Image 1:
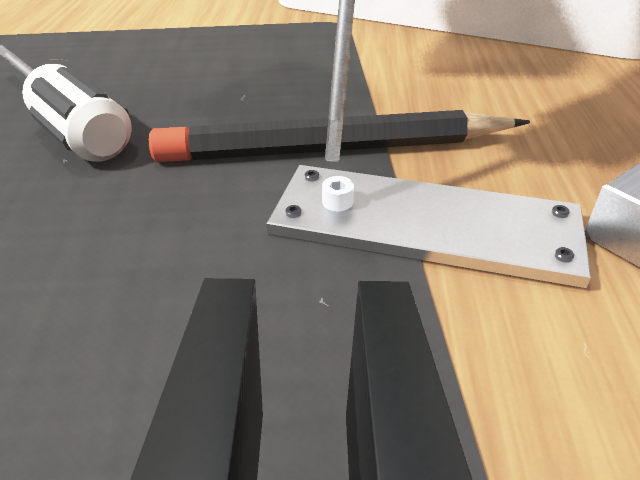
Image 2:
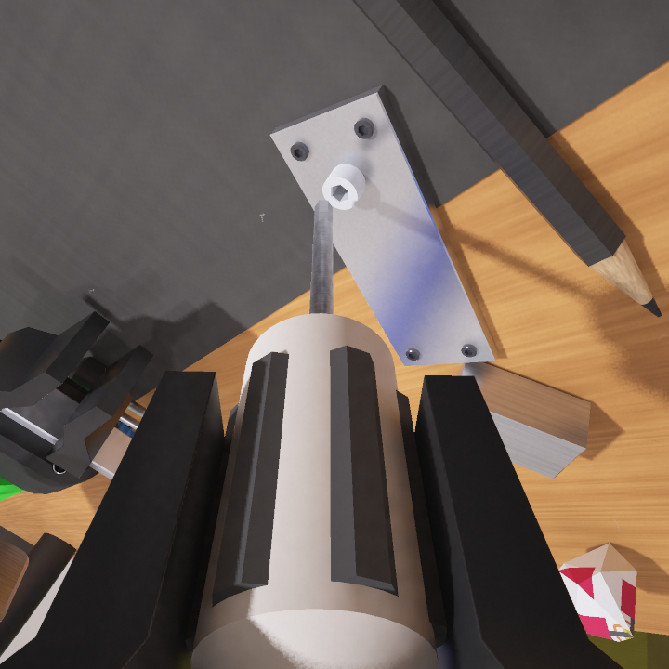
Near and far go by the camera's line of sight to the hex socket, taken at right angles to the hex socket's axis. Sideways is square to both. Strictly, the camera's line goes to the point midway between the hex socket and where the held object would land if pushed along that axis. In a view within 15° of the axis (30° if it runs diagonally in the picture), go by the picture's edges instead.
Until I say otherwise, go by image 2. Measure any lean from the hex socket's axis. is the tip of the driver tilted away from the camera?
yes
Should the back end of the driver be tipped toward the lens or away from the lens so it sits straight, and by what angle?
Away from the lens, 21°
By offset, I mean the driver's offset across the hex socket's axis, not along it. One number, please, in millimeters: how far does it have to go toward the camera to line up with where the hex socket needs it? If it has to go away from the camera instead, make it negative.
-1 mm
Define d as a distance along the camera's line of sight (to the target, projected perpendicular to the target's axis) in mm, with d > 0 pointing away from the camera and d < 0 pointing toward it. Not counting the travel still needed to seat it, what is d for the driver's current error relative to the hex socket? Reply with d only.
-1
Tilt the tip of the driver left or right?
Right
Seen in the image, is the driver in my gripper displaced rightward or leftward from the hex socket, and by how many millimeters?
Leftward, 1 mm
